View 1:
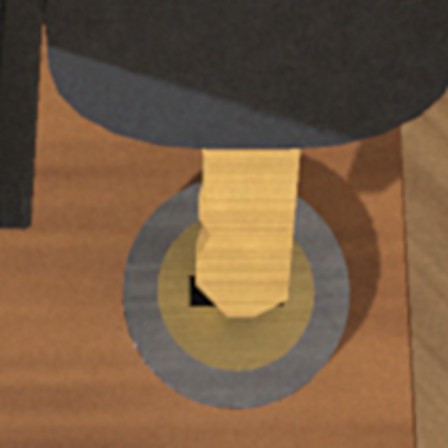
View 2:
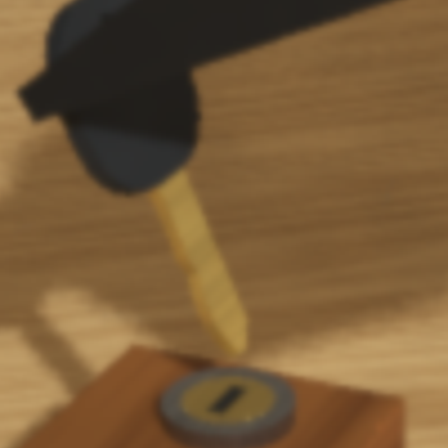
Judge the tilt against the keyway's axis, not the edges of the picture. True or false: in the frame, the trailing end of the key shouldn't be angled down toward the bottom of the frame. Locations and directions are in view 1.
False
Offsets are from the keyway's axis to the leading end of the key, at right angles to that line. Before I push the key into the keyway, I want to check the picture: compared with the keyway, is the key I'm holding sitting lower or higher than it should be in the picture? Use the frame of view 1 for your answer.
lower
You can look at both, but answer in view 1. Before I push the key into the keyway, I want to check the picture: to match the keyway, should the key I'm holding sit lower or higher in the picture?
higher
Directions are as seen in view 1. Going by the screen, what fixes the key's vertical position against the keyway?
Bring it higher
